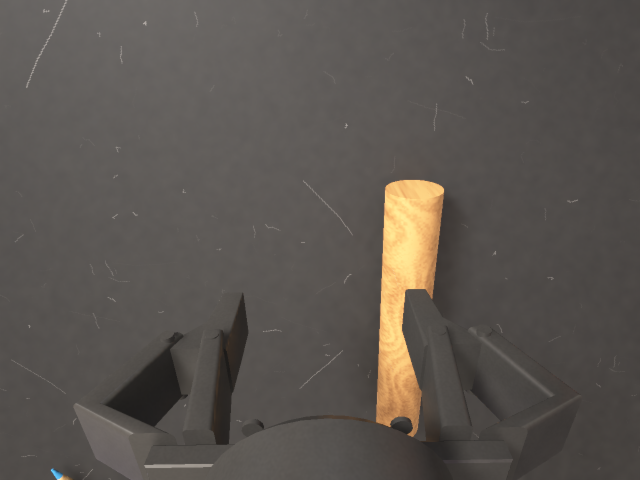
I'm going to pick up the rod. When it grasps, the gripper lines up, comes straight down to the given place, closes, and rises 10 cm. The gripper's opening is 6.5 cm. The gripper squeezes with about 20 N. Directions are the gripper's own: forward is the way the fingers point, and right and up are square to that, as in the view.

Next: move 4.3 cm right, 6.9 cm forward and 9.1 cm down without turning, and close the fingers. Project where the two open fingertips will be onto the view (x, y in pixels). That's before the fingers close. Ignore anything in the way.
(341, 357) and (437, 355)

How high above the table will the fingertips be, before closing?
0.4 cm

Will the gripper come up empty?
No.

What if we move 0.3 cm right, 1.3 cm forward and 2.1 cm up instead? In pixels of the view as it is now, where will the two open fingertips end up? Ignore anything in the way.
(252, 254) and (407, 251)

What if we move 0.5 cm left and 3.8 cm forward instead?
(248, 266) and (377, 264)

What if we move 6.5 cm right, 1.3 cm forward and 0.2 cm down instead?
(398, 296) and (544, 293)

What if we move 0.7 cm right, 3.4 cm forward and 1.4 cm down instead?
(274, 293) and (403, 291)
